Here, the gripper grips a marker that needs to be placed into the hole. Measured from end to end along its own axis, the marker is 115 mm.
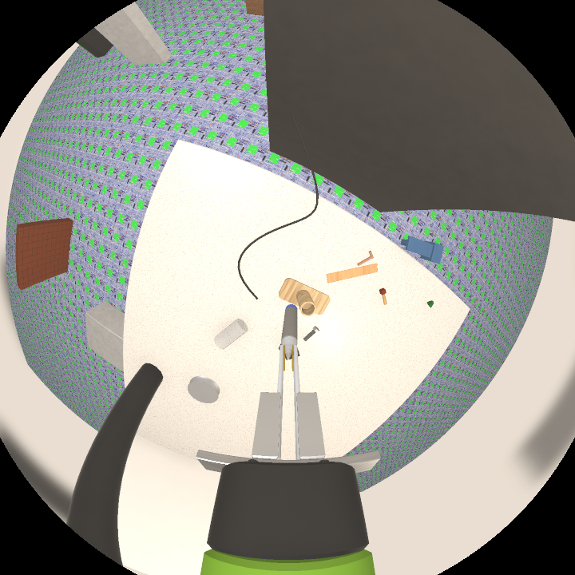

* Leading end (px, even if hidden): (291, 309)
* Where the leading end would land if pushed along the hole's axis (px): (290, 307)
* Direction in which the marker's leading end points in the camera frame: [0.04, -0.29, 0.95]
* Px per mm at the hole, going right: 0.7
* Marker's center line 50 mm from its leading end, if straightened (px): (294, 326)
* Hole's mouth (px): (308, 309)
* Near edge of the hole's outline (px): (306, 303)
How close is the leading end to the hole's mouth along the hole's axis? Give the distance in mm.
Unclear at this size: about 0 to 21 mm. A closer look would help.
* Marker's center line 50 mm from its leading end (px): (290, 326)
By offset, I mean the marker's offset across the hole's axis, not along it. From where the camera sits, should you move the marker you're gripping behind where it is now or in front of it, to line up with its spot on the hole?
Behind
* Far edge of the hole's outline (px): (309, 314)
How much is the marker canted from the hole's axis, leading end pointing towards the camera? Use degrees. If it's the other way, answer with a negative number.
-2
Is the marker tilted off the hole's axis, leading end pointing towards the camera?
No
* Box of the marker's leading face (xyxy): [286, 304, 296, 314]
